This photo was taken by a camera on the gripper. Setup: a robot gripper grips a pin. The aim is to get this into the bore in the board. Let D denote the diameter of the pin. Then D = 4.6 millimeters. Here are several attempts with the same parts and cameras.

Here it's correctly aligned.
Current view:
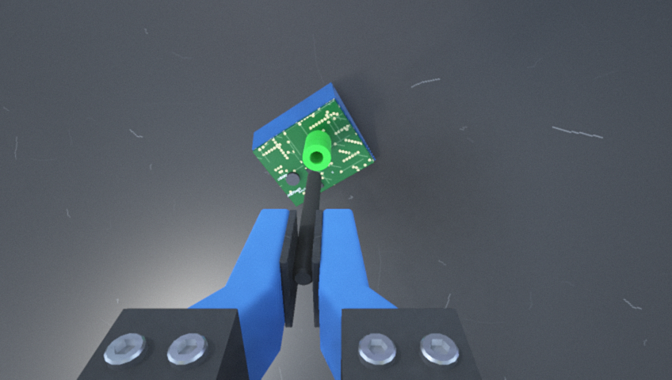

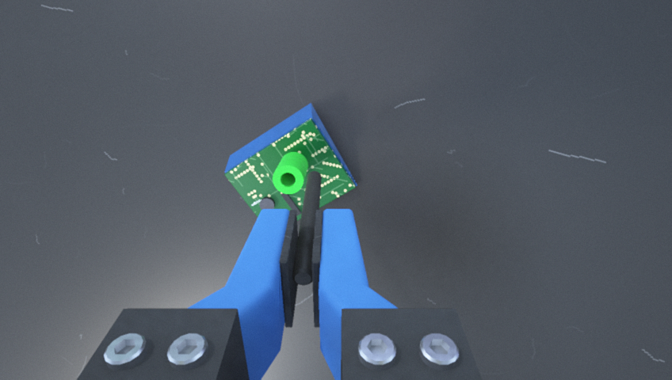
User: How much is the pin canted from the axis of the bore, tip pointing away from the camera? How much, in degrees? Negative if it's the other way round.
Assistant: -5
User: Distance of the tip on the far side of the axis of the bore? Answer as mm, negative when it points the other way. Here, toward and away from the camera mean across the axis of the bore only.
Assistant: -4.6
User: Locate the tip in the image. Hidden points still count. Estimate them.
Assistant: (314, 176)

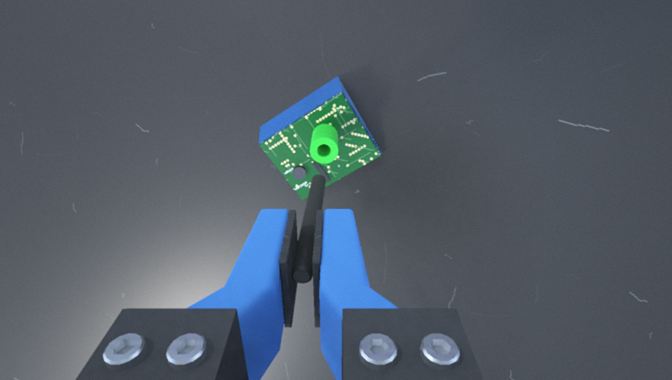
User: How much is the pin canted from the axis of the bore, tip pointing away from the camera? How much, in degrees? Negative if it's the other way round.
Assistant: +2
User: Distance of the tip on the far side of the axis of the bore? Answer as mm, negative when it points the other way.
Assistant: +3.4
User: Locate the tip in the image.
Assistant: (318, 180)

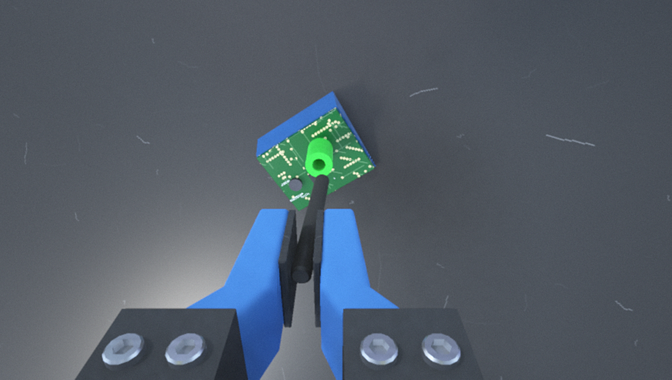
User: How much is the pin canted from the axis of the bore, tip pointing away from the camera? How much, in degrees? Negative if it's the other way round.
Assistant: +2
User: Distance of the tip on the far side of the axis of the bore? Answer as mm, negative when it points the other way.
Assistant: -3.4
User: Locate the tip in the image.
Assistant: (322, 179)

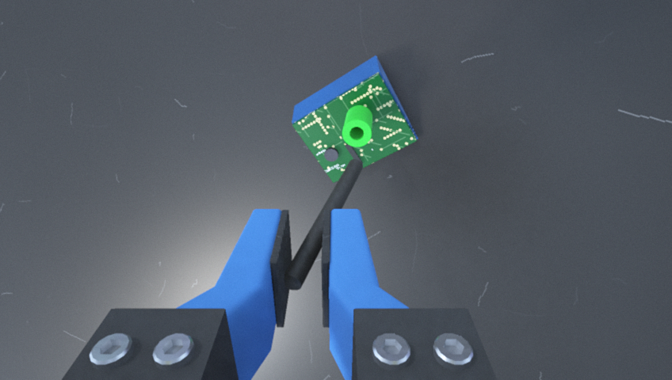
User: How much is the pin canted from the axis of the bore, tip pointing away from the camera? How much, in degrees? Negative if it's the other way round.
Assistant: -8
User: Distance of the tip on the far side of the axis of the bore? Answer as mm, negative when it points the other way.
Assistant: +2.4
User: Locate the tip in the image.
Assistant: (356, 164)

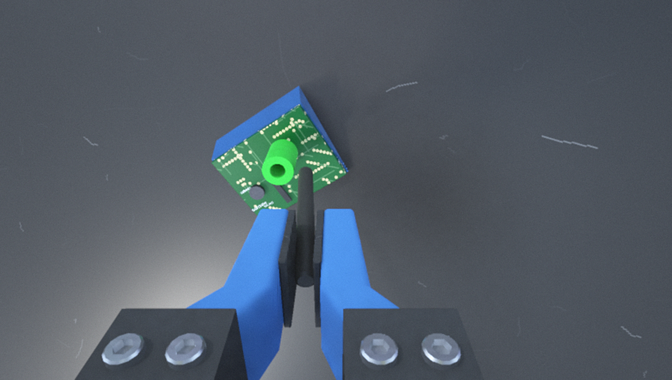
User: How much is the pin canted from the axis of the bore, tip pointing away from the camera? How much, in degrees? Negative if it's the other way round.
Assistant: -2
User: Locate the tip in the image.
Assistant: (305, 172)

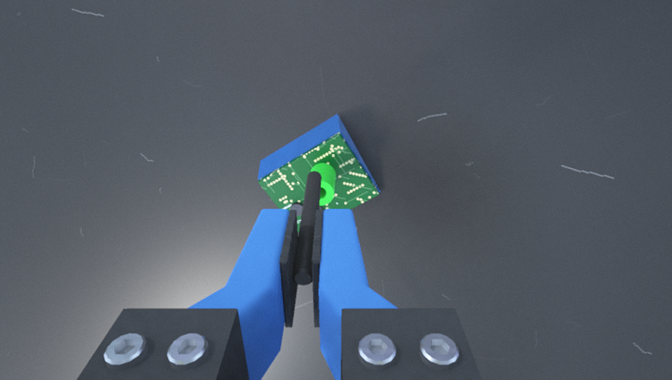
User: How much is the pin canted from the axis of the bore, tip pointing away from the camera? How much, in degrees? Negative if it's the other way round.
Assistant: +1
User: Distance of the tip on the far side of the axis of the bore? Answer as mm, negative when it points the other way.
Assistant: -11.0
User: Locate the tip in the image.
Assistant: (314, 176)
